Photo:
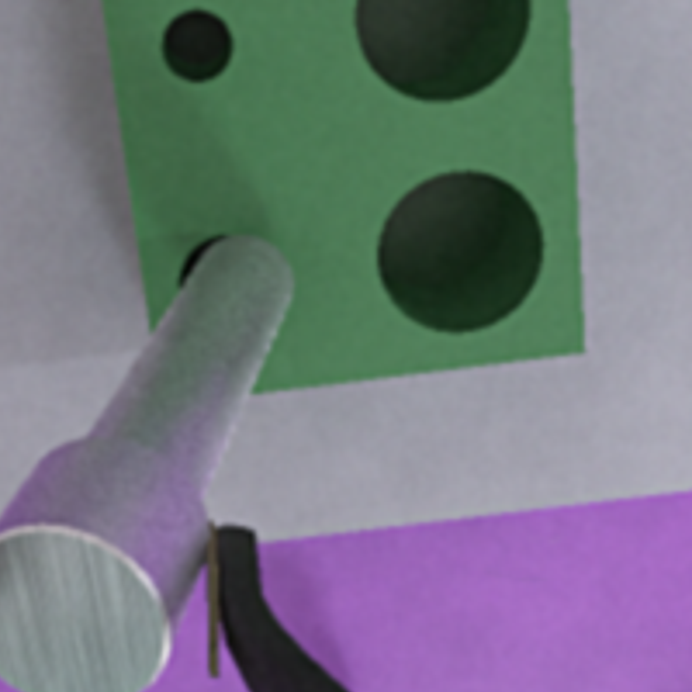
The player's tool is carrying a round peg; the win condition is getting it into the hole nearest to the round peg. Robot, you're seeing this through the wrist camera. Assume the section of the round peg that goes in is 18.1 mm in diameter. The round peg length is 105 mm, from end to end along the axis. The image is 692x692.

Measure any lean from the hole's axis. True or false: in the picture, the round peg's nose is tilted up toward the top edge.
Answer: True
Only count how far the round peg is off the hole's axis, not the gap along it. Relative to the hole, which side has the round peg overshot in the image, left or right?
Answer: Right
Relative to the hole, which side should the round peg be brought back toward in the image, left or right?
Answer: Left
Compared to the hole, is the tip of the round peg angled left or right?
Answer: Right.
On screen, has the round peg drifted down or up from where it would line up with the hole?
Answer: Up
